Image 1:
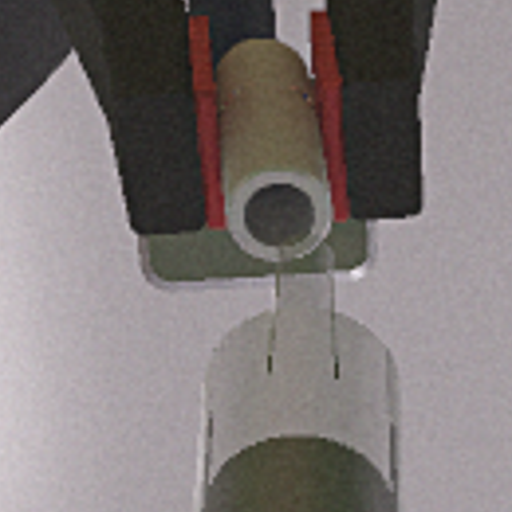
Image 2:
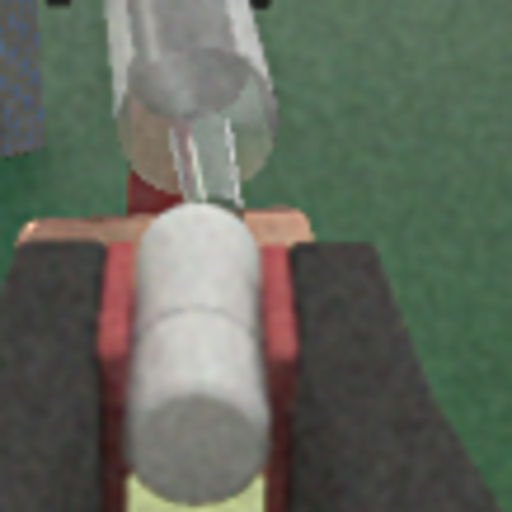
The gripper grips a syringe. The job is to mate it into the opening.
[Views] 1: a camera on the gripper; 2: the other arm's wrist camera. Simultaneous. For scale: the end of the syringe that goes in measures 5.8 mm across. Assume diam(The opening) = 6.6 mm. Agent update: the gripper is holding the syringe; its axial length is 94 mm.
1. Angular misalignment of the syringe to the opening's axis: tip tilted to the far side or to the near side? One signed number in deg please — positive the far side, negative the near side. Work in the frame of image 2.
3
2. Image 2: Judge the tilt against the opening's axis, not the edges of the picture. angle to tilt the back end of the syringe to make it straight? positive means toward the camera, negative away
-3°
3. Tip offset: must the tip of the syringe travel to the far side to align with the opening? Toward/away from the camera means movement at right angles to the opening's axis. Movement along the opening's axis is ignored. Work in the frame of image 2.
no
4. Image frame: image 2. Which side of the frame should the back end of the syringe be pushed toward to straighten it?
Right
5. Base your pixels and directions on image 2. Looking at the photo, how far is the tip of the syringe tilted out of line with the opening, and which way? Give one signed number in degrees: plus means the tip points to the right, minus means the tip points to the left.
5°
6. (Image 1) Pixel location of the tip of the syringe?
[305, 256]
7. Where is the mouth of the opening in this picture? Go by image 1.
[279, 215]
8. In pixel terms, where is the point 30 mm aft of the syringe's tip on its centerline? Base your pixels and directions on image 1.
[301, 458]
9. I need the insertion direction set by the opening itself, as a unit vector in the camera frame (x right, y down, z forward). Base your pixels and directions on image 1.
[-0.14, -0.59, 0.79]
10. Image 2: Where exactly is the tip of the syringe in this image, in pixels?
[216, 220]
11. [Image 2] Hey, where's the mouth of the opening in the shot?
[197, 257]
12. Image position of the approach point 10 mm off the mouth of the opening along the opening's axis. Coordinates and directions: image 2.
[197, 208]
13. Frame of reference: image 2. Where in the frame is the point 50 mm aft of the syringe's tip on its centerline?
[177, 12]
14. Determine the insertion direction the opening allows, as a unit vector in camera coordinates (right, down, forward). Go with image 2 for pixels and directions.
[0.03, 0.46, -0.89]
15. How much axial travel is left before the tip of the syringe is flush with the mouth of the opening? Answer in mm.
12.4 mm
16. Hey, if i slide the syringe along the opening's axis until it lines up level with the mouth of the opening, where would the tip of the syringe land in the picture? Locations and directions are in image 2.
[217, 282]
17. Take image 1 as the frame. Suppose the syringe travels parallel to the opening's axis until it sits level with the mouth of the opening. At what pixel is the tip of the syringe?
[296, 192]
